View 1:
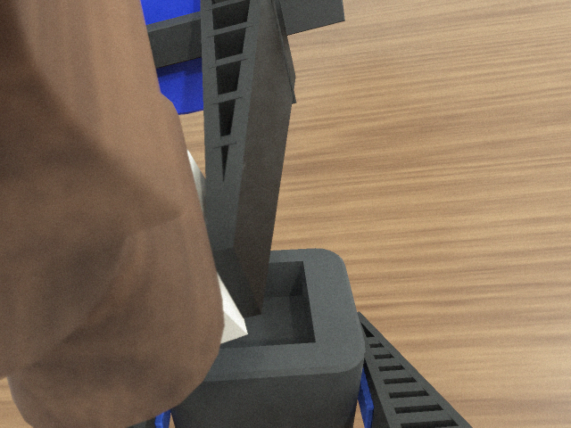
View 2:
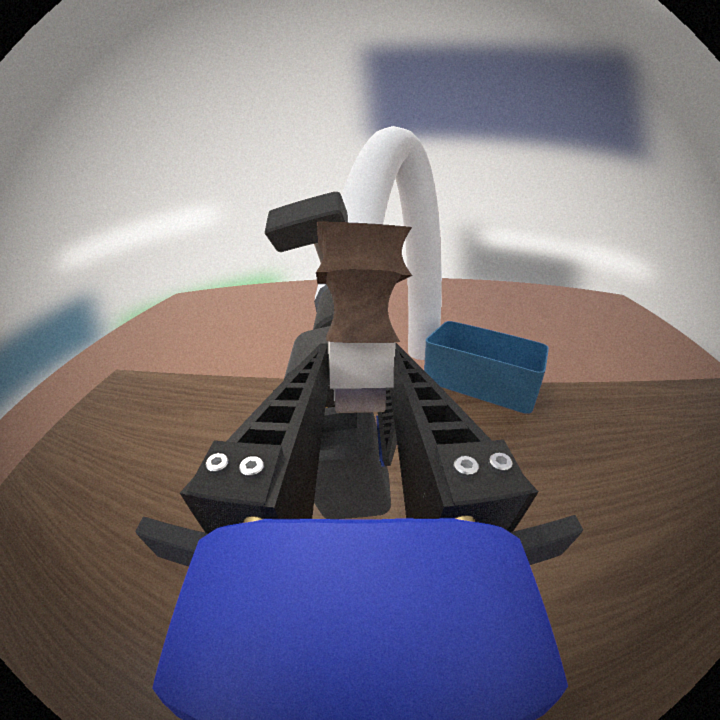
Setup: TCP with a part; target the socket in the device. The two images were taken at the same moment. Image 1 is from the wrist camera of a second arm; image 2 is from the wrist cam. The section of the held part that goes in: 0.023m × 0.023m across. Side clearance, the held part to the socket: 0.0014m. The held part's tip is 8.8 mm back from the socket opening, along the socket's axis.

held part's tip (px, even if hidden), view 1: (181, 298)
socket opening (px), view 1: (254, 301)
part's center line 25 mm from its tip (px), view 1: (128, 252)
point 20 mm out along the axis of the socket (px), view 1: (250, 236)
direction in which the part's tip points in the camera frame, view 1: [0.18, 0.46, 0.87]
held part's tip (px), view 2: (357, 405)
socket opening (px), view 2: (332, 430)
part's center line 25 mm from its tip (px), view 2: (358, 355)
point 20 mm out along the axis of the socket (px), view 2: (320, 401)
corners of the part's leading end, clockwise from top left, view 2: (334, 400), (375, 399), (383, 411), (336, 413)
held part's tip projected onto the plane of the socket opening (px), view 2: (361, 418)
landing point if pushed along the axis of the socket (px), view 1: (187, 325)
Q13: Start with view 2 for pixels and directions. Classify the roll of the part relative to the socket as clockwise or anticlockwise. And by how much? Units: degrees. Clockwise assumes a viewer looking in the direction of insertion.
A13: 10° anticlockwise
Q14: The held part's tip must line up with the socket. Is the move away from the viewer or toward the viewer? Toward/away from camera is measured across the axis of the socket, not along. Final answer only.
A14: toward
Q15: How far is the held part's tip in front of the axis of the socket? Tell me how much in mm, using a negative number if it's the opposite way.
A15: -2
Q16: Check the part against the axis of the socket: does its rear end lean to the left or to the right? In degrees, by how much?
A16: 18° right
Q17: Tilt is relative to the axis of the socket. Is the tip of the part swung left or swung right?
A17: It's swung left.
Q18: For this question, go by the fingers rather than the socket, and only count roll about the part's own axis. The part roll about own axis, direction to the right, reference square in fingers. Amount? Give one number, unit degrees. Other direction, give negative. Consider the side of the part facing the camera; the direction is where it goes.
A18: 7
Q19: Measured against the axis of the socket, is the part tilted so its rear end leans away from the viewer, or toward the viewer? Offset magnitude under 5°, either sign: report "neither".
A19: away
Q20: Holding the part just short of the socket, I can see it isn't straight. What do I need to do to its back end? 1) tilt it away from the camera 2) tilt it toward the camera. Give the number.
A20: 2
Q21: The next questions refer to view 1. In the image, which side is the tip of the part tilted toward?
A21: Right
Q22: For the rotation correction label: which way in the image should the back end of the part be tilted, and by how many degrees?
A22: Right, 15°
